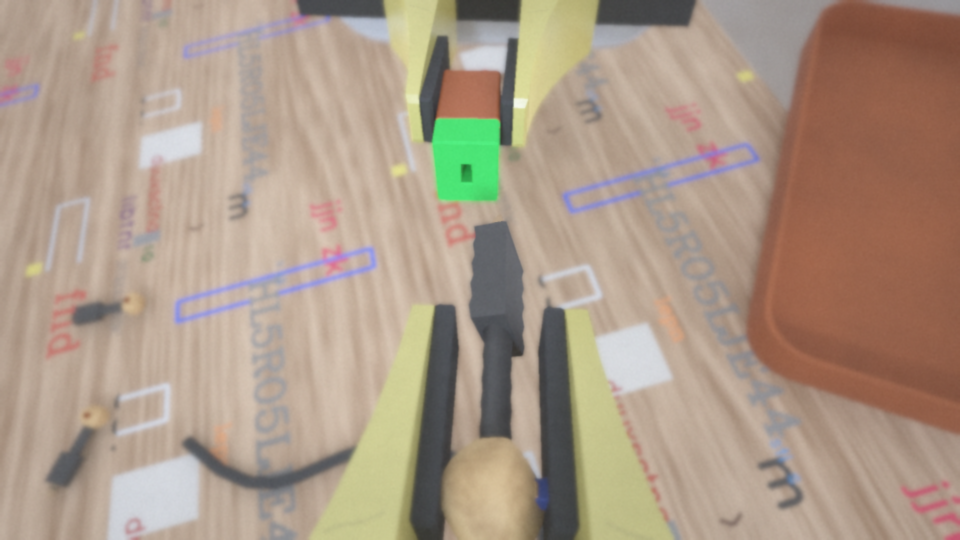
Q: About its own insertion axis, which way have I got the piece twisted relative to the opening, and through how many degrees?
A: Counterclockwise, through 15 degrees.
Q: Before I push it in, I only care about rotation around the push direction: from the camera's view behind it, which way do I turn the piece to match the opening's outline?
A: Clockwise
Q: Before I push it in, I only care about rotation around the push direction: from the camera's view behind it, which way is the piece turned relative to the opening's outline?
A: Counterclockwise
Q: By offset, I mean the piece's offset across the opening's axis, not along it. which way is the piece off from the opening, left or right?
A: right
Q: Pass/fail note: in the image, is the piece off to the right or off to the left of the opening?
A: Off to the right
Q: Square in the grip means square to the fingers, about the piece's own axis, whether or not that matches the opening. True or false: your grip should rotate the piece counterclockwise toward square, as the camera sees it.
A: False
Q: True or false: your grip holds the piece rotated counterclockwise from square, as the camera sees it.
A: True
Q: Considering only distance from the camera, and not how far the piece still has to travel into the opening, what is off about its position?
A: It is too close to the camera
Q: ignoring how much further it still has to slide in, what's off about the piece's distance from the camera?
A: it's too close
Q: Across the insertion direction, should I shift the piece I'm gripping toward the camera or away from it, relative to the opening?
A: I should shift it away from the camera.
